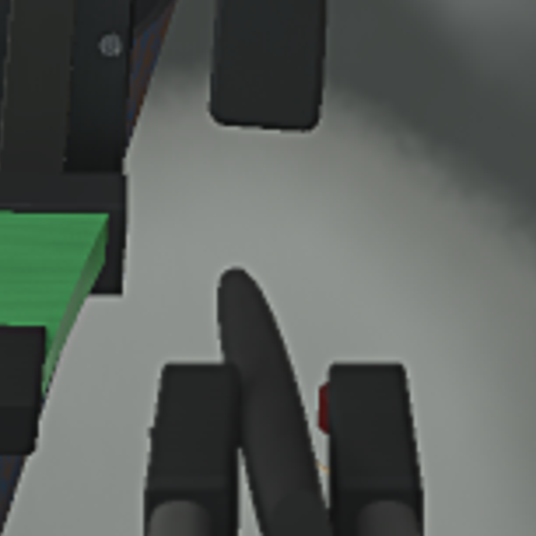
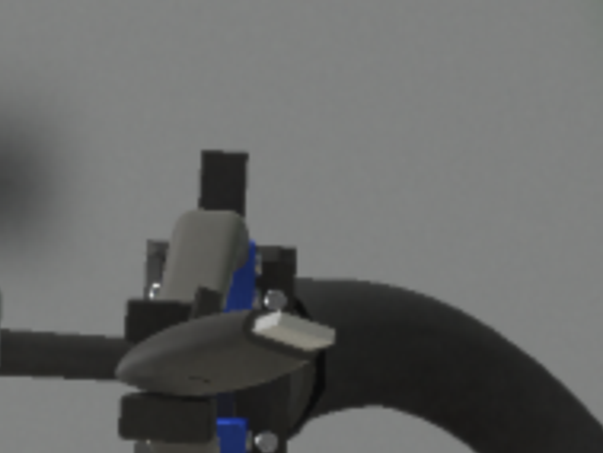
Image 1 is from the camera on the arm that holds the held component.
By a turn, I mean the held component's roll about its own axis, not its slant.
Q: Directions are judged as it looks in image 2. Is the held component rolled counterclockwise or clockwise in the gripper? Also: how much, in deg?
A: 14.0 degrees clockwise
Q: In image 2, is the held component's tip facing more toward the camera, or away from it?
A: Toward
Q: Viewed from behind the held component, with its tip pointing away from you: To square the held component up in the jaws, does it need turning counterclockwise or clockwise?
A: Clockwise
